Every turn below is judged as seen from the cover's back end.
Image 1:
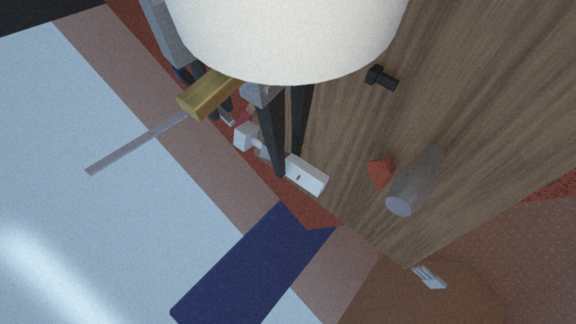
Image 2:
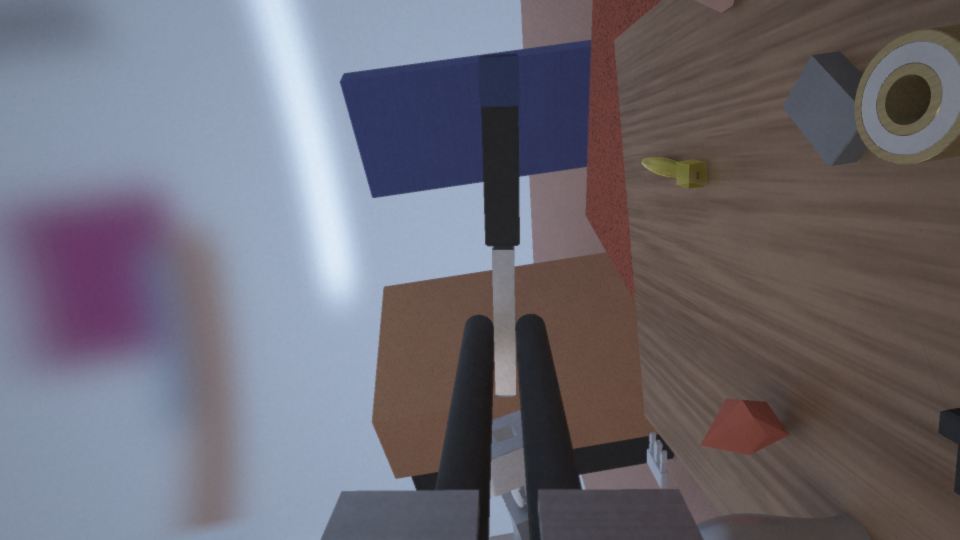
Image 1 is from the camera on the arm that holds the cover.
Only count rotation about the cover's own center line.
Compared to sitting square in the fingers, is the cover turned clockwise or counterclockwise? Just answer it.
clockwise
